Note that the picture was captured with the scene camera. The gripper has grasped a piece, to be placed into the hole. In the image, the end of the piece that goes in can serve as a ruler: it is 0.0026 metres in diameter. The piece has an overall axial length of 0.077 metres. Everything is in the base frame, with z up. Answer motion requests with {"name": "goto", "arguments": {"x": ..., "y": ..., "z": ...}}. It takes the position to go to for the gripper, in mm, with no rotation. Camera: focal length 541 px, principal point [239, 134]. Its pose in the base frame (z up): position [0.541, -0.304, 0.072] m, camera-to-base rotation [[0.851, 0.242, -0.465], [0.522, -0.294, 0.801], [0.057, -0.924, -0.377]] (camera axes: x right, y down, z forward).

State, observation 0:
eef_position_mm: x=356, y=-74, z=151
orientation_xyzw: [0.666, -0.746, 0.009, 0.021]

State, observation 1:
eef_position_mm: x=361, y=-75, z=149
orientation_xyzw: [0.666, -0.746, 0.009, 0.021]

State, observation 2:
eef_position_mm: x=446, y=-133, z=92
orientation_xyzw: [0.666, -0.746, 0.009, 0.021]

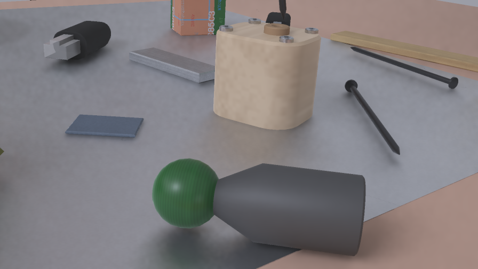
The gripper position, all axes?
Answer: x=446, y=-133, z=92

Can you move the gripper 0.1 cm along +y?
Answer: {"name": "goto", "arguments": {"x": 446, "y": -132, "z": 92}}

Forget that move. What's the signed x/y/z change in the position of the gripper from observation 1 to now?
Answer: x=85, y=-58, z=-57
